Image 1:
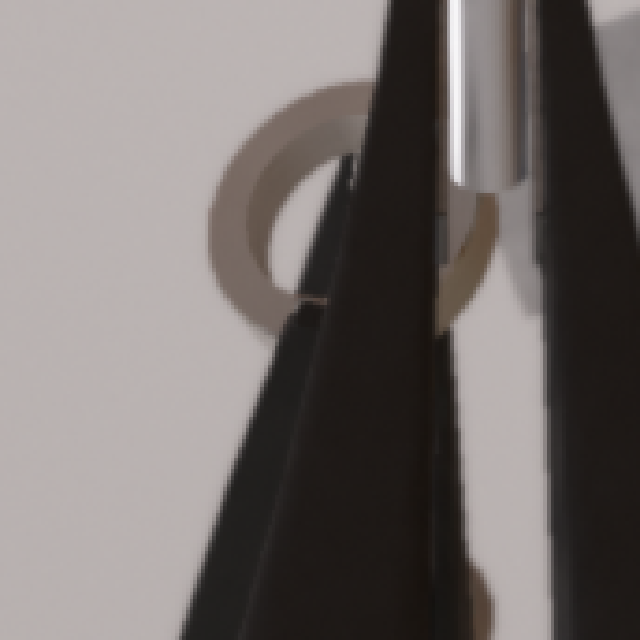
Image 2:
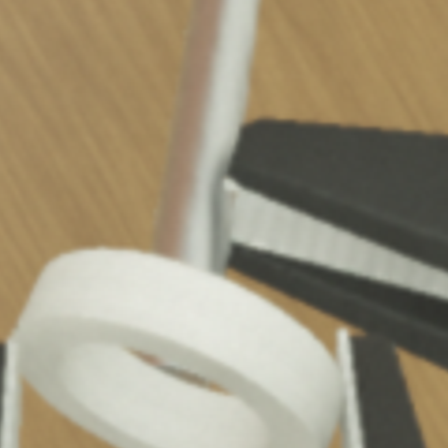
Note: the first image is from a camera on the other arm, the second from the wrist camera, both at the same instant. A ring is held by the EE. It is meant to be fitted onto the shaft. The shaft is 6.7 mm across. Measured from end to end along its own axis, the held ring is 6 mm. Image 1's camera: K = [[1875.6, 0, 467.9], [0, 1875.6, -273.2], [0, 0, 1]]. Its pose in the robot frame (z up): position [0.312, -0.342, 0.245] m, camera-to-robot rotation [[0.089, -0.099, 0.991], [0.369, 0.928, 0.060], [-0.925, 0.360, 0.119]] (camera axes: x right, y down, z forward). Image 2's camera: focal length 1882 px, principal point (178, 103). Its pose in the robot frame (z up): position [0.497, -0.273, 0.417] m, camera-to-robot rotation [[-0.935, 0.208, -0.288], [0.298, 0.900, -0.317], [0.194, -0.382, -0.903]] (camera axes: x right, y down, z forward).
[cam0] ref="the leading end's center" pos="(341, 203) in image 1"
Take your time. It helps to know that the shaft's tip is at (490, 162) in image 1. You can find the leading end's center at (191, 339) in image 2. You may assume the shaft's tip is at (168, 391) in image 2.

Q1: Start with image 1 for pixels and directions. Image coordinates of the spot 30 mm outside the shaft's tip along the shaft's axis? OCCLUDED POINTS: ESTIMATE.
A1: (493, 402)

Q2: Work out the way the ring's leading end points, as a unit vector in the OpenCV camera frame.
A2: [-0.27, -0.66, -0.70]

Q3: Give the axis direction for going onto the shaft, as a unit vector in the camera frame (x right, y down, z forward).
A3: [-0.02, -0.84, -0.54]

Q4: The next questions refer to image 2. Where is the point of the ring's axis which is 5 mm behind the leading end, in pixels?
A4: (166, 399)

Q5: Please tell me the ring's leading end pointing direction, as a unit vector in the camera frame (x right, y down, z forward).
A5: [0.37, -0.79, 0.49]

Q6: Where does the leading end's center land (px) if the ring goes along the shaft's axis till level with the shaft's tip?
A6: (197, 296)

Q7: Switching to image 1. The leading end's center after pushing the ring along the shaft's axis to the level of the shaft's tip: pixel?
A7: (338, 168)

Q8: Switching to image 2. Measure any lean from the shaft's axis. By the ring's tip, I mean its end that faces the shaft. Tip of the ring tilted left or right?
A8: Right

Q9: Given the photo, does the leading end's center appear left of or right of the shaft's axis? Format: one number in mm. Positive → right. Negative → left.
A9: 1

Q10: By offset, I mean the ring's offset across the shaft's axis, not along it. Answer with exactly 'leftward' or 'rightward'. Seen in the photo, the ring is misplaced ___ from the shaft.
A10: rightward

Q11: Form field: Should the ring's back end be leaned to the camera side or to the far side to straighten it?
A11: The back end should be leaned 14° to the camera side.

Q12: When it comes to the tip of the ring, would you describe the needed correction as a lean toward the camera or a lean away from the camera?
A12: Away

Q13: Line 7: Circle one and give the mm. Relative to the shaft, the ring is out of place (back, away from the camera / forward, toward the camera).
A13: Forward, toward the camera, 12 mm
